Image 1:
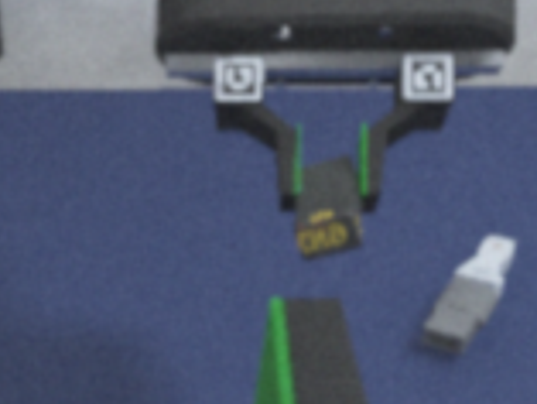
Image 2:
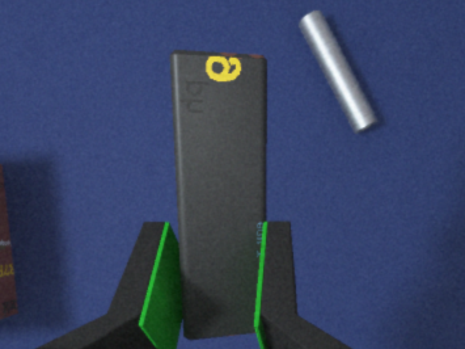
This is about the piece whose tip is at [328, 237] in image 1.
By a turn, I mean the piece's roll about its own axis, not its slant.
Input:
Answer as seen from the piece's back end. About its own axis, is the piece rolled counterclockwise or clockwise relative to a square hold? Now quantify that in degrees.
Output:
18° clockwise
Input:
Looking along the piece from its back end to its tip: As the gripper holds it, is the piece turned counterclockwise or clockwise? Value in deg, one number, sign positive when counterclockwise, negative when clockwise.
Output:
-18
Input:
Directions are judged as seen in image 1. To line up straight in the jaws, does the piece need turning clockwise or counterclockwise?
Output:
clockwise
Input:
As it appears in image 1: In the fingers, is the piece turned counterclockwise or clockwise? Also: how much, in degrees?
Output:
18° counterclockwise
